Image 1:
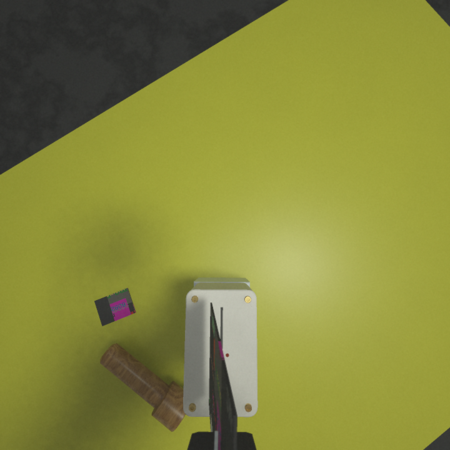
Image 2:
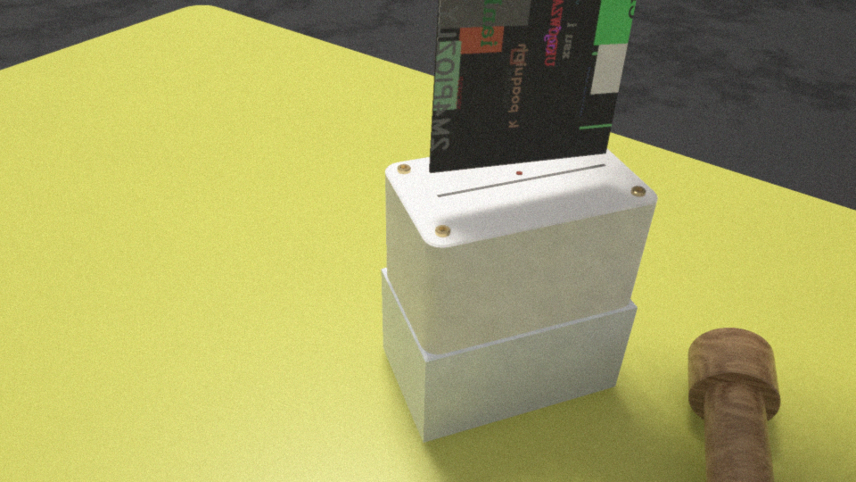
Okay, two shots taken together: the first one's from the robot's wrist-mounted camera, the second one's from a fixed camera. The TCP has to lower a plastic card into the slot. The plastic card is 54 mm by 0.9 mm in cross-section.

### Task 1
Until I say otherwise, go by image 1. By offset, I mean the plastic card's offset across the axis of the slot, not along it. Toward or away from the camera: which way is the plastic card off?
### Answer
Toward the camera
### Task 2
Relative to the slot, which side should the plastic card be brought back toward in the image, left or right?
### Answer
Right
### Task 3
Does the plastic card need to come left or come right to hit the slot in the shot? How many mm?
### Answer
Right, 6.3 mm
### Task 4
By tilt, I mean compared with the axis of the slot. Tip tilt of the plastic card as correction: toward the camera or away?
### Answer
As correction, the tip should be tilted 4° away from the camera.
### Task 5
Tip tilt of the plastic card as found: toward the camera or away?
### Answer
As found, the tip is tilted 4° toward the camera.
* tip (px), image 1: (210, 352)
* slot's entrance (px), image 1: (221, 355)
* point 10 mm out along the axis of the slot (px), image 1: (221, 362)
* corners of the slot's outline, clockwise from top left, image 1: (220, 308), (222, 308), (222, 403), (219, 403)
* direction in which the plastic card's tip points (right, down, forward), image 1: [-0.11, 0.06, 0.99]
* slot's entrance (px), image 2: (524, 179)
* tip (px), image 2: (521, 162)
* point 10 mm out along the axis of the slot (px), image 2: (528, 150)
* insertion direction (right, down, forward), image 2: [-0.02, 0.79, 0.61]
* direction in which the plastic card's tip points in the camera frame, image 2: [-0.05, 0.86, 0.51]
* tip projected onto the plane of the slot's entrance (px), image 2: (517, 193)
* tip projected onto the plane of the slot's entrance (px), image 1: (211, 345)
